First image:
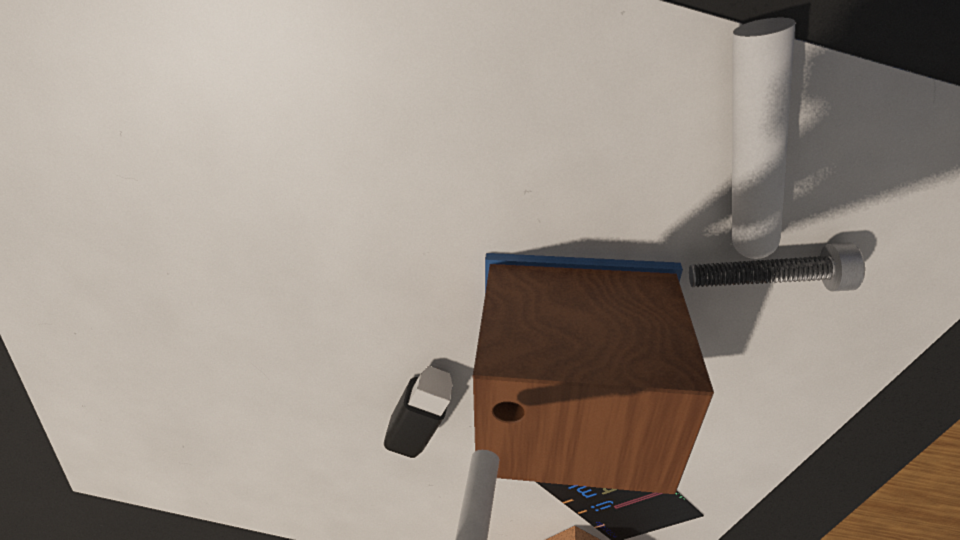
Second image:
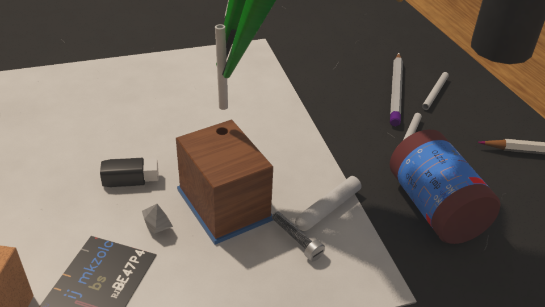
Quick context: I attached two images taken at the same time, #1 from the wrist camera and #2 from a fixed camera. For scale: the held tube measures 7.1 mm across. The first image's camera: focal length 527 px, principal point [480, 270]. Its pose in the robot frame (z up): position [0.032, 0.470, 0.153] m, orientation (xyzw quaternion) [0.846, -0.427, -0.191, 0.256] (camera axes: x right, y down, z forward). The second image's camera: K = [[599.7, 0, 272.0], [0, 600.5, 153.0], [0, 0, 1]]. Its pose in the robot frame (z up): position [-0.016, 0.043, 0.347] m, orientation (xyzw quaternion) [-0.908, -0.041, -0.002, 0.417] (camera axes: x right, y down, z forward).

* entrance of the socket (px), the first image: [508, 412]
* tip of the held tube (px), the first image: [485, 458]
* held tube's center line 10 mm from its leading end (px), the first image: [479, 494]
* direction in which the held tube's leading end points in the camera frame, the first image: [0.16, -0.59, 0.79]
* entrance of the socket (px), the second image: [222, 130]
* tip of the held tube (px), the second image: [223, 107]
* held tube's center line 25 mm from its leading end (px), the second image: [222, 78]
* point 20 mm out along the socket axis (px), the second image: [221, 110]
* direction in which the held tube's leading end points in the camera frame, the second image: [-0.01, 0.79, 0.61]
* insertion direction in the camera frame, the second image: [-0.04, 0.76, 0.65]
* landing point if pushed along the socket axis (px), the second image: [224, 125]
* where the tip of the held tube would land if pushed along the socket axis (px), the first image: [491, 401]

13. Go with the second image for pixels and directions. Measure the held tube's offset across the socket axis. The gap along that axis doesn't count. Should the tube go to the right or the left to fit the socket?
It should go to the left.

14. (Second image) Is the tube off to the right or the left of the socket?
It's off to the right.

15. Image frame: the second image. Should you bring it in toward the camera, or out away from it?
In toward the camera

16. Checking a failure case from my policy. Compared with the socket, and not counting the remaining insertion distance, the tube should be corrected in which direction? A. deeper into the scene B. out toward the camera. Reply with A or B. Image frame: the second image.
B

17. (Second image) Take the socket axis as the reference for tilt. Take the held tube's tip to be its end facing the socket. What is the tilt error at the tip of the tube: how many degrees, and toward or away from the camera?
3° toward the camera

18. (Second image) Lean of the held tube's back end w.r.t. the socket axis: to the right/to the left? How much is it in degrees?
1° left

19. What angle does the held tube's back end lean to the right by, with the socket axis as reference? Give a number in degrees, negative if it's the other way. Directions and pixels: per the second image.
-1

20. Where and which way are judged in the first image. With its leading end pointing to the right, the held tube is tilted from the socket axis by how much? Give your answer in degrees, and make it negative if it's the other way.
3
